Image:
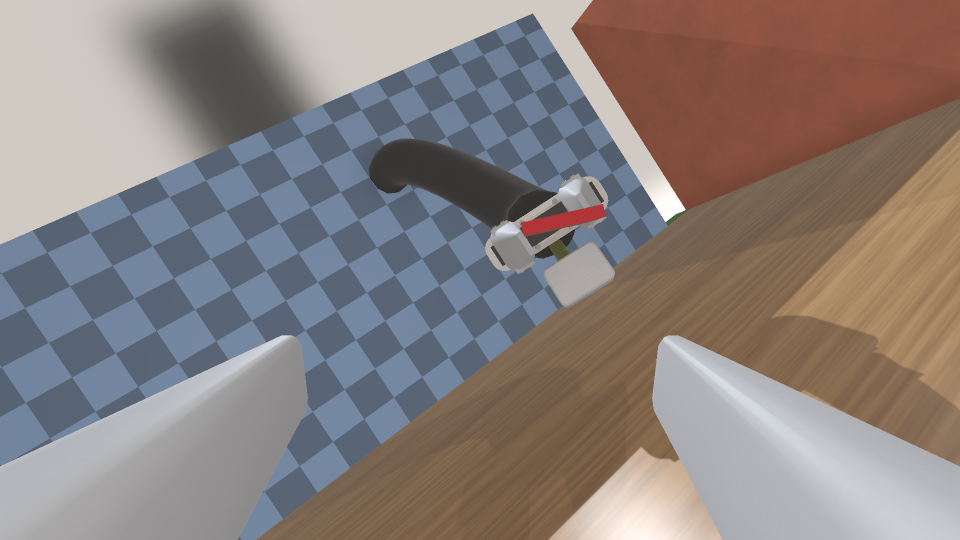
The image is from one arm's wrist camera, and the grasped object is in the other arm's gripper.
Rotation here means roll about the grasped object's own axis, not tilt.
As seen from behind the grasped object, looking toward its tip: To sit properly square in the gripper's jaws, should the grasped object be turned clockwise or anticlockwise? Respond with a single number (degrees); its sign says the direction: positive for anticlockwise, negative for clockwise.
-20
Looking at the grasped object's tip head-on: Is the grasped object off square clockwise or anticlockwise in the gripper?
Clockwise
